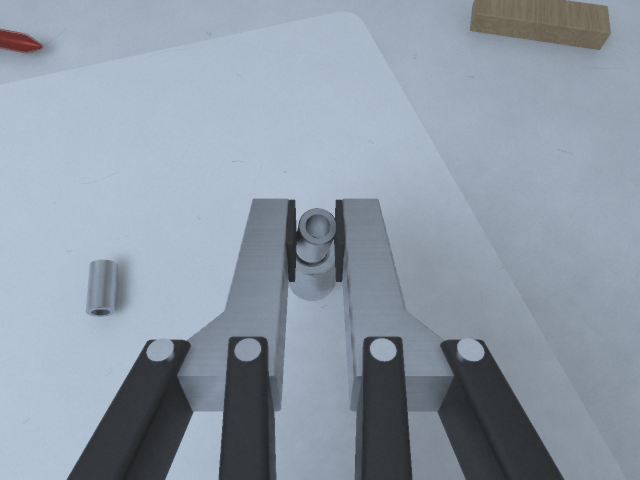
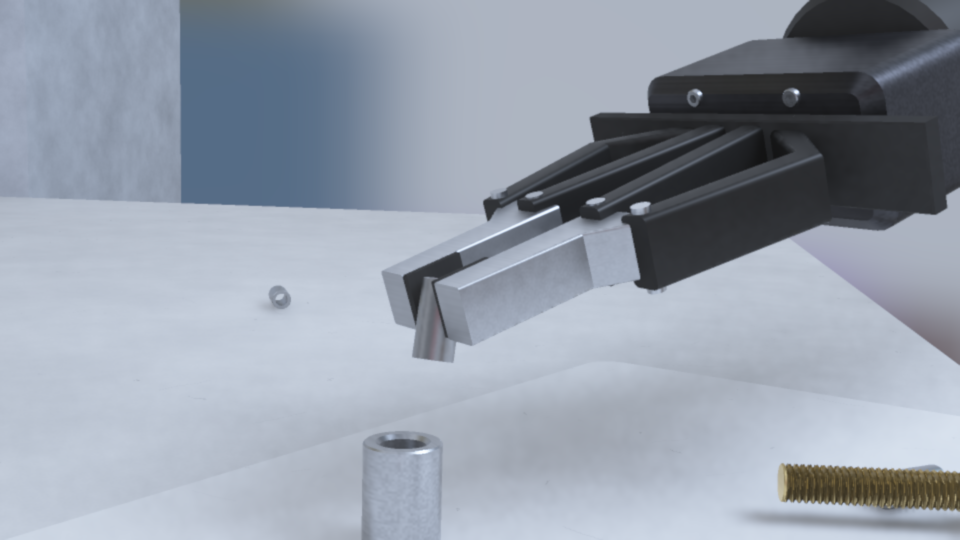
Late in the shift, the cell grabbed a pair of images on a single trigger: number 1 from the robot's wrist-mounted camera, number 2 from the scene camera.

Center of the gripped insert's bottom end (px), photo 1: [311, 246]
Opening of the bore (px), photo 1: [311, 249]
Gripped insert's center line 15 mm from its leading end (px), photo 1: [316, 230]
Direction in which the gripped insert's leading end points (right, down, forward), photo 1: [-0.09, 0.27, 0.96]
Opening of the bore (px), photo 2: [403, 441]
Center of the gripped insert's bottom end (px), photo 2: [432, 360]
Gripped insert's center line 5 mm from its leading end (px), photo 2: [435, 338]
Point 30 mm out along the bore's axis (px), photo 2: [405, 309]
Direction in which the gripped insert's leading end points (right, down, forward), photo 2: [-0.13, 0.99, -0.06]
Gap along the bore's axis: 17.8 mm
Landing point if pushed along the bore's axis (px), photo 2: [431, 436]
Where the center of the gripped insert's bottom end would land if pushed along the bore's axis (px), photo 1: [312, 271]
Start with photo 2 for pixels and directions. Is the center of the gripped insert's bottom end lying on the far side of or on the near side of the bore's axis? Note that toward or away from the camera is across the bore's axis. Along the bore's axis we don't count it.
Far side
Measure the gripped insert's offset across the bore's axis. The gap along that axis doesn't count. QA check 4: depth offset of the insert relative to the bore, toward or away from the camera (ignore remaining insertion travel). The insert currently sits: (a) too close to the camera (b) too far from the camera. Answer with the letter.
b
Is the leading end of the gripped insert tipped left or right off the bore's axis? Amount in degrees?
Left, 6.7°
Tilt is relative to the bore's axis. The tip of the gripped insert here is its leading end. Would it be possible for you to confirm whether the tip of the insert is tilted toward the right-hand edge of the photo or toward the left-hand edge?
It is tilted toward the left-hand edge.
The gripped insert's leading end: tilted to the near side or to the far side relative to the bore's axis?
Near side
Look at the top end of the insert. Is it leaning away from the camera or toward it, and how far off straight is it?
Away from the camera, 10.7 degrees
